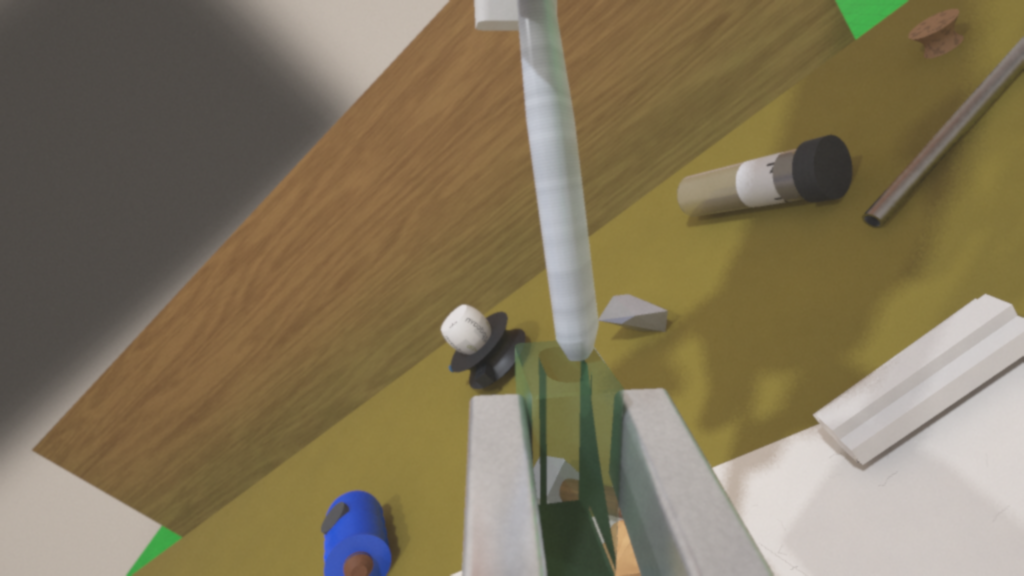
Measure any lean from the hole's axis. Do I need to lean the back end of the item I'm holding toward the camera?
Yes.
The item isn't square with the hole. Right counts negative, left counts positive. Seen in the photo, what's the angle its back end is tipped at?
8°
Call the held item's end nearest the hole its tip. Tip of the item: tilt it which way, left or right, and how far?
8° to the left
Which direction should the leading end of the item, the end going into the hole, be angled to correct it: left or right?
left
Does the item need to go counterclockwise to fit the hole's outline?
Yes
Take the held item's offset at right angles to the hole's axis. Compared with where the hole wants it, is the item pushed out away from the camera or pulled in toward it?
Pushed out
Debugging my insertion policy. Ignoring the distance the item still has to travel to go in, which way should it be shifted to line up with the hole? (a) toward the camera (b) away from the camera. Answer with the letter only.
a
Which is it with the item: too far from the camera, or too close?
Too far from the camera, 3.1 mm.
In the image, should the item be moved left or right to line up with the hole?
Left
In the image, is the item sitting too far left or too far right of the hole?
Right
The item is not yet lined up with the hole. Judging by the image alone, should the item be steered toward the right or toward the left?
Toward the left
